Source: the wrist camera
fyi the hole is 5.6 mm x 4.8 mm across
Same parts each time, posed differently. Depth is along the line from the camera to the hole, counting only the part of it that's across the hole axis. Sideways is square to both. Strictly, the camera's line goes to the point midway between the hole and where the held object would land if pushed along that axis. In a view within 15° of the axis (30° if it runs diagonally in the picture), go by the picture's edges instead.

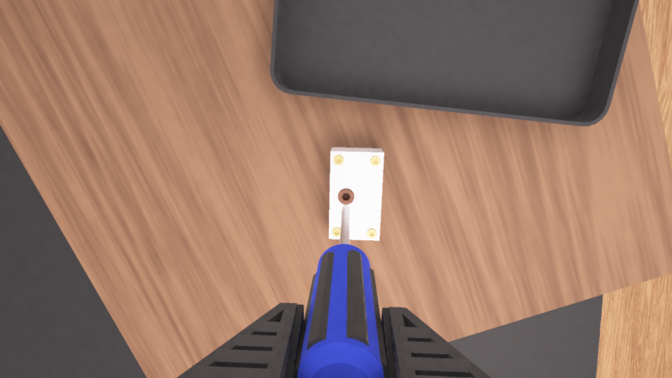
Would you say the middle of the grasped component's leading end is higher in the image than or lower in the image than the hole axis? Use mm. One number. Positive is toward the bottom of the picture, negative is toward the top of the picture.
0

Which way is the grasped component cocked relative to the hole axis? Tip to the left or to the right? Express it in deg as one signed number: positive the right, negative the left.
0

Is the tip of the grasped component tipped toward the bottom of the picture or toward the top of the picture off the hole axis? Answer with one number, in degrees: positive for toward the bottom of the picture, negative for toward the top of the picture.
0
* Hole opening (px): [346, 196]
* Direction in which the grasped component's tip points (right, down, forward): [0.03, -0.24, 0.97]

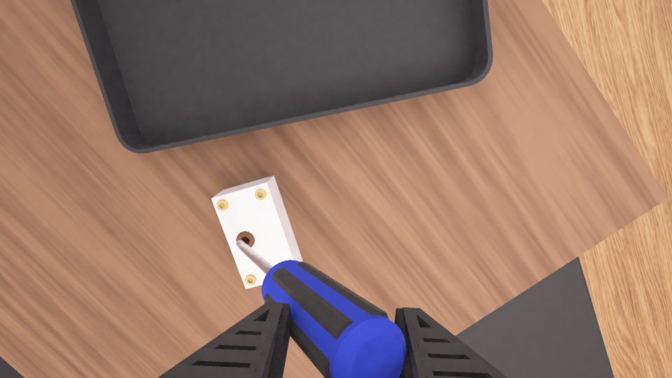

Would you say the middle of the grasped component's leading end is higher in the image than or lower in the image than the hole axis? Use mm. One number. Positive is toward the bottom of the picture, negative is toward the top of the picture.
-2

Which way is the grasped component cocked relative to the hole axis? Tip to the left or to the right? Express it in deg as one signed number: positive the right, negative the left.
-29

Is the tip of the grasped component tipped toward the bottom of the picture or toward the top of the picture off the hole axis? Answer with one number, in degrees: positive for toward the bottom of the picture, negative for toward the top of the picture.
8
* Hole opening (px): [244, 241]
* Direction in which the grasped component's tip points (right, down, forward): [-0.45, -0.07, 0.89]

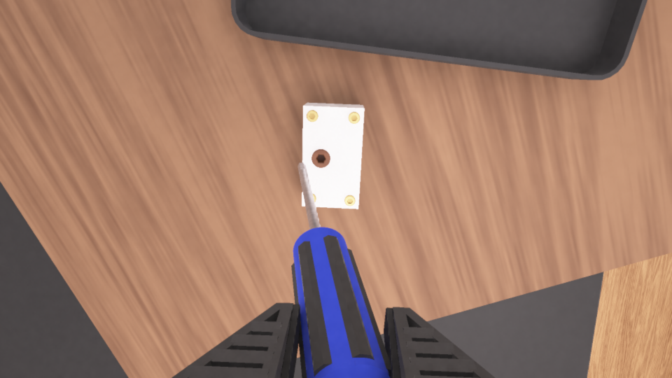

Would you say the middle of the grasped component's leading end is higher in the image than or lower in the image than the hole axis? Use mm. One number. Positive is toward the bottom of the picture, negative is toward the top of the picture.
3

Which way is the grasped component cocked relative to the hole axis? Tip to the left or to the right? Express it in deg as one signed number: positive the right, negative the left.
-12

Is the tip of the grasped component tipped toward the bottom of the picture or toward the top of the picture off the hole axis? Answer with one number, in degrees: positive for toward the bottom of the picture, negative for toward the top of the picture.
-9
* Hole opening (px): [320, 158]
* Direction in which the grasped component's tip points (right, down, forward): [-0.16, -0.44, 0.88]

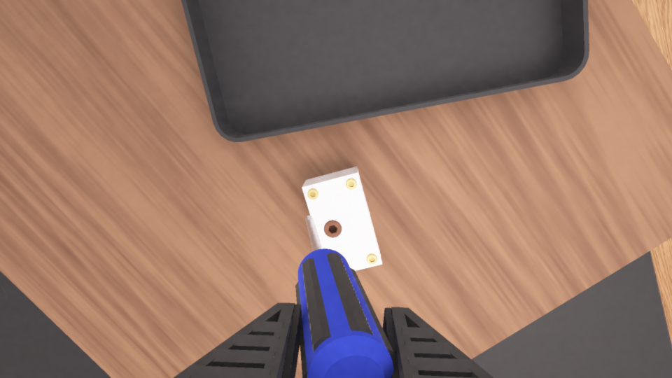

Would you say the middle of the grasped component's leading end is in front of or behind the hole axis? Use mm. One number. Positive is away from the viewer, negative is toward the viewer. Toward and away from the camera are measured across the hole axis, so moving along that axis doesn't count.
-5

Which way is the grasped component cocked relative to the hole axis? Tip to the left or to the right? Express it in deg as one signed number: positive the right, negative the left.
-9

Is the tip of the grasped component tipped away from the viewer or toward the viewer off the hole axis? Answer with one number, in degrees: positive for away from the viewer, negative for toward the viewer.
5
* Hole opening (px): [332, 229]
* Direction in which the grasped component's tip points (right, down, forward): [-0.14, -0.18, 0.97]

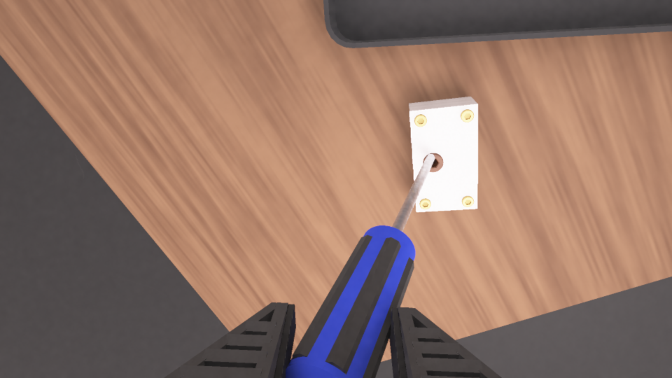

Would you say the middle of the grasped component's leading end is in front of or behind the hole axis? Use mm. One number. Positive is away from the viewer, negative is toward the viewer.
-5

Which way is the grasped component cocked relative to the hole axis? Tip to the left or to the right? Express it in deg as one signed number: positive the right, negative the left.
16

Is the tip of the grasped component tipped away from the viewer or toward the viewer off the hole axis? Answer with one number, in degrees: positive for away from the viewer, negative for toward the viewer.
-2
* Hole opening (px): [433, 163]
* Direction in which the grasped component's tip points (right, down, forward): [0.39, -0.48, 0.79]

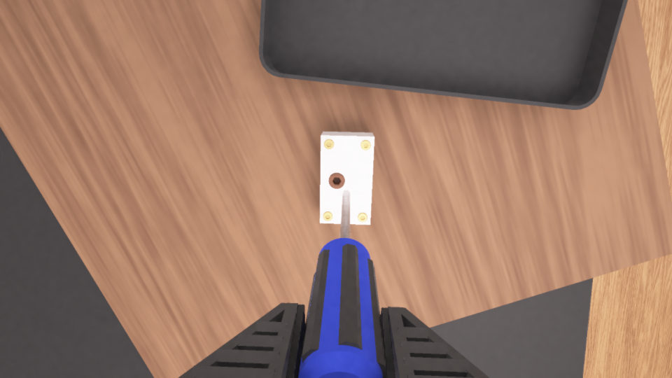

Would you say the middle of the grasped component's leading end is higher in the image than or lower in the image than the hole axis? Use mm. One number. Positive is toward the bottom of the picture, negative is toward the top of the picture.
0

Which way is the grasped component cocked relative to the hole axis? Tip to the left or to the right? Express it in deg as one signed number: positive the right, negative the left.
0

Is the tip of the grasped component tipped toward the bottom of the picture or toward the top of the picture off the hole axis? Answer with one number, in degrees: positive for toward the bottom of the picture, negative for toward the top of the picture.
-2
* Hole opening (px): [336, 181]
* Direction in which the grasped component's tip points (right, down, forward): [0.04, -0.31, 0.95]

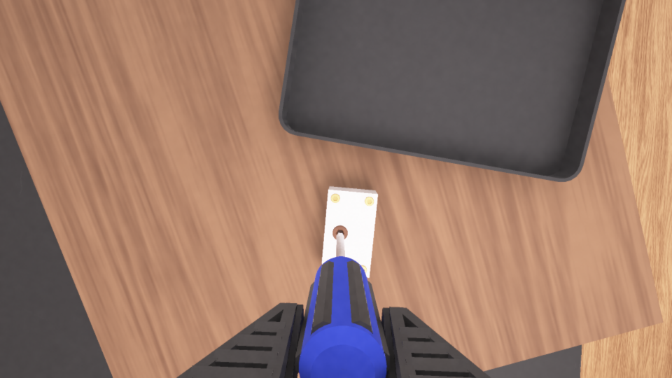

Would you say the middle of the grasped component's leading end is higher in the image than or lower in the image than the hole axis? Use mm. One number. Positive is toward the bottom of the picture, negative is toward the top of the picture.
-7

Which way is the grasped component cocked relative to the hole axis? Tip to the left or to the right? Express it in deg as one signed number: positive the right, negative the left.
-1

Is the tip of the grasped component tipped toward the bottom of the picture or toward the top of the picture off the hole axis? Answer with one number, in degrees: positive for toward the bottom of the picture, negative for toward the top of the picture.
2
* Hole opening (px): [340, 233]
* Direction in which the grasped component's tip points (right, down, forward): [0.01, -0.09, 1.00]

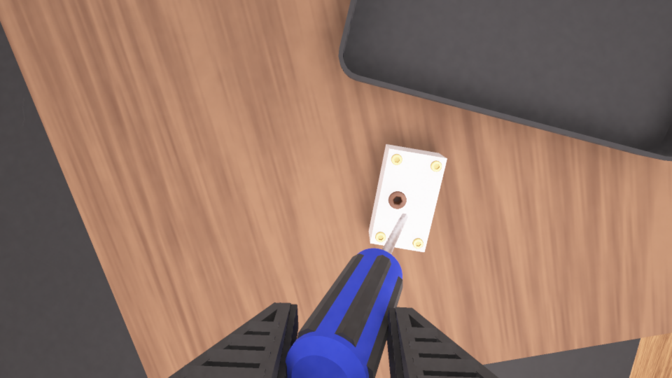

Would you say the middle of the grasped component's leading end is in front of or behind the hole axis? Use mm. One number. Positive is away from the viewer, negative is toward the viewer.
8

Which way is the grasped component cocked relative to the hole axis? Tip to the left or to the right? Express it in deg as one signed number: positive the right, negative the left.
13

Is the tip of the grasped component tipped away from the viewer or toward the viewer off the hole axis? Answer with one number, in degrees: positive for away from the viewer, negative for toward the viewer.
9
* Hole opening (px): [397, 200]
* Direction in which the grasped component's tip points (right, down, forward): [0.30, -0.20, 0.93]
